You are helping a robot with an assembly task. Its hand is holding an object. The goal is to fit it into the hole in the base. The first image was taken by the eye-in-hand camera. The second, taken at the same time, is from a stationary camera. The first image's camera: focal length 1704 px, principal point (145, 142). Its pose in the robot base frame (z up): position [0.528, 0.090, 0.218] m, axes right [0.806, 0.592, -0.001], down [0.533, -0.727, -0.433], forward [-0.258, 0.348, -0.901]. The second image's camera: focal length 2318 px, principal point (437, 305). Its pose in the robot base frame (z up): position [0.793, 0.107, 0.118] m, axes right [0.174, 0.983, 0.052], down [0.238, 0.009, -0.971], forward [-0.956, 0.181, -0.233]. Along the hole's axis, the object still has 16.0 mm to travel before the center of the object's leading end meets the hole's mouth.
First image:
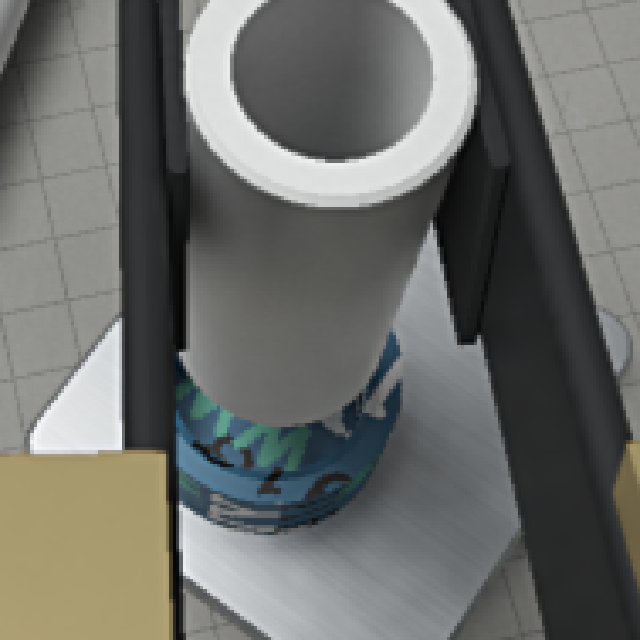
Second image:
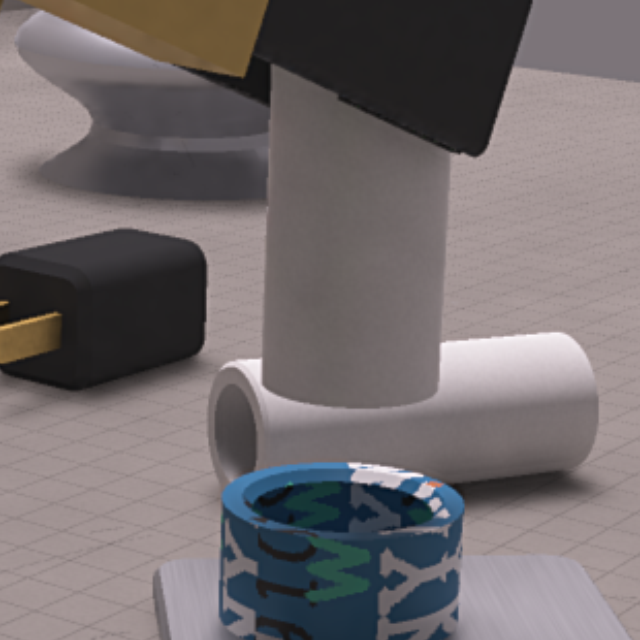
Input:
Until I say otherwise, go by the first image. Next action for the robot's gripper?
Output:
It's lined up and straight, so slide it straight in.
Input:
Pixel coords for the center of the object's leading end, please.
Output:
(279, 324)
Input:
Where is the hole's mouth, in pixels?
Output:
(269, 370)
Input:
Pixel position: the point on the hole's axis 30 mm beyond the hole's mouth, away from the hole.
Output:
(287, 281)
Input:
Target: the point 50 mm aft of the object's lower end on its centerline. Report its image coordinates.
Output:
(319, 128)
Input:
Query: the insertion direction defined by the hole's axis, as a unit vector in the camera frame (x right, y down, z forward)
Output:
[0.00, 0.43, 0.90]
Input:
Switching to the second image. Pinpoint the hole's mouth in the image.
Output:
(343, 499)
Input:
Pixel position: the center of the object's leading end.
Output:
(349, 383)
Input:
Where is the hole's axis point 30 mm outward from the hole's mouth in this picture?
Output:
(353, 279)
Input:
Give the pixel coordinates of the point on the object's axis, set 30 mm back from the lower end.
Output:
(359, 159)
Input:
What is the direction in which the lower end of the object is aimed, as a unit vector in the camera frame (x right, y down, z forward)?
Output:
[-0.05, 0.97, 0.23]
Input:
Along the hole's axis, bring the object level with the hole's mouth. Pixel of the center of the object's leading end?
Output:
(344, 499)
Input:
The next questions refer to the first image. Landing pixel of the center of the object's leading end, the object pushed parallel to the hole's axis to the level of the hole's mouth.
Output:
(270, 369)
